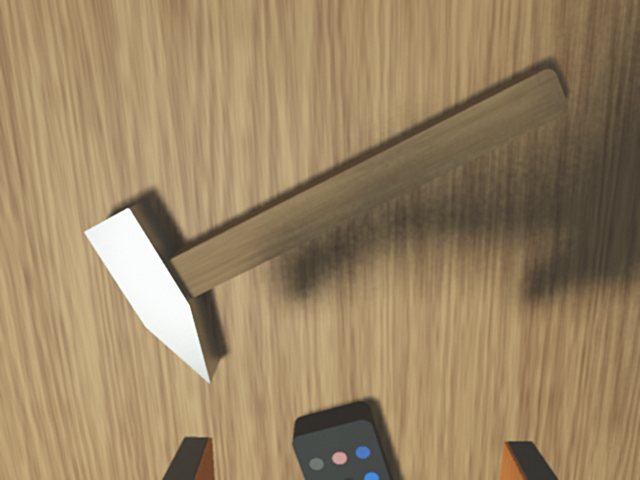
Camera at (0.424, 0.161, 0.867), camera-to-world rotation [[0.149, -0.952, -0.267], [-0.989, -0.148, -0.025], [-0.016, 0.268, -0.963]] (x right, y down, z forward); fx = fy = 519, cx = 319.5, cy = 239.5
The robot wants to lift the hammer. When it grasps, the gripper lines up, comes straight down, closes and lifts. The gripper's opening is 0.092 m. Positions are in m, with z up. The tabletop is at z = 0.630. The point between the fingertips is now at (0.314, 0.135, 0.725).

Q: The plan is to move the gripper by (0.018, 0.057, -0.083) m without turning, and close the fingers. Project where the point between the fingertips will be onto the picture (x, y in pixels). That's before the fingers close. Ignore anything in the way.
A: (233, 288)

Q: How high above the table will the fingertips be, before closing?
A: 0.012 m

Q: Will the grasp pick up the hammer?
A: No.

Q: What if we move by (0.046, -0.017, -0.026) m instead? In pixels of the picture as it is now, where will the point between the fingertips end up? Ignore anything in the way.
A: (424, 305)

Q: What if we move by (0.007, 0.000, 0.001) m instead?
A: (360, 444)

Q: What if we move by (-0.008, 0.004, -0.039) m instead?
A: (339, 409)
